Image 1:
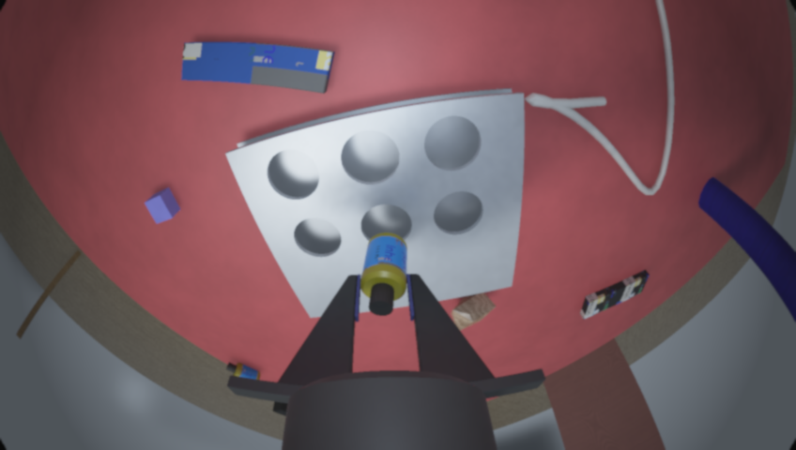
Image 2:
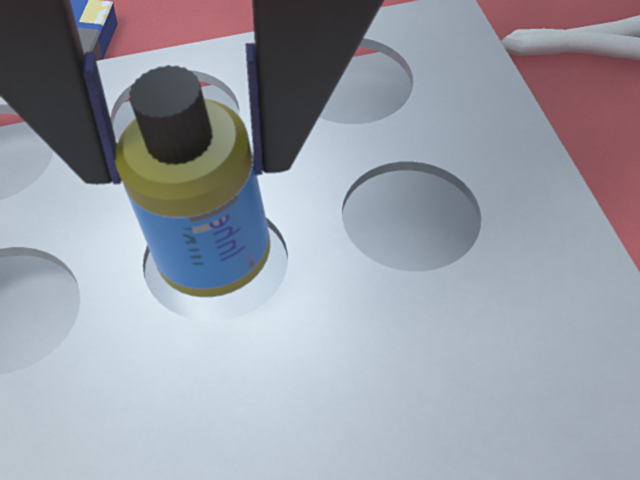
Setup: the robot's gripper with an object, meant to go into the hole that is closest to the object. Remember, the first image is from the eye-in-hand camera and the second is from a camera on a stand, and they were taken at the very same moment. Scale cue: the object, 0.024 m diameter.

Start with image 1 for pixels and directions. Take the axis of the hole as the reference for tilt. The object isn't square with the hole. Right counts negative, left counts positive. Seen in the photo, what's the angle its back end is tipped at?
5°
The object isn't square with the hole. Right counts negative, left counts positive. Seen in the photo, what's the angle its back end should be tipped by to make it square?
-5°
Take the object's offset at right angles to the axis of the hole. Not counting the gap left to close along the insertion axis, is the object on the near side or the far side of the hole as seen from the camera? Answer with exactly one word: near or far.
far
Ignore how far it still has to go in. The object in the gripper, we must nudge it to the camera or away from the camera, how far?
To the camera, 6.8 mm.
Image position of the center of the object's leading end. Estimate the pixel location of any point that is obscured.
(387, 246)
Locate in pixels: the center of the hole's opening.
(386, 226)
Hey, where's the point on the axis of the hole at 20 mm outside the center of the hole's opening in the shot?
(386, 246)
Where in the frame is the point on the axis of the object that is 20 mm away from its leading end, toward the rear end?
(385, 269)
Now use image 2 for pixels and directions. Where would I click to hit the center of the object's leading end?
(214, 253)
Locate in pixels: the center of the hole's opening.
(215, 259)
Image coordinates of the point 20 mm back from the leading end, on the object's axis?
(196, 193)
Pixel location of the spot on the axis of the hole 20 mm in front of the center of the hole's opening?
(207, 202)
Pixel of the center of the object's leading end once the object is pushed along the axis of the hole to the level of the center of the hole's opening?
(218, 284)
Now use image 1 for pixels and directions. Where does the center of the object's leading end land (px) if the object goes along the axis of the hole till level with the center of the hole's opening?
(387, 235)
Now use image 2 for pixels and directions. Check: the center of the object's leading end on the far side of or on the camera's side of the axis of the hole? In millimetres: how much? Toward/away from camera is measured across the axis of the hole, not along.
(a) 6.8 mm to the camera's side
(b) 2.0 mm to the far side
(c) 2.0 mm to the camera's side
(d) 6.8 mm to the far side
a
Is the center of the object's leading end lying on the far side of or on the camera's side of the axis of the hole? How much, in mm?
Camera's side, 6.8 mm
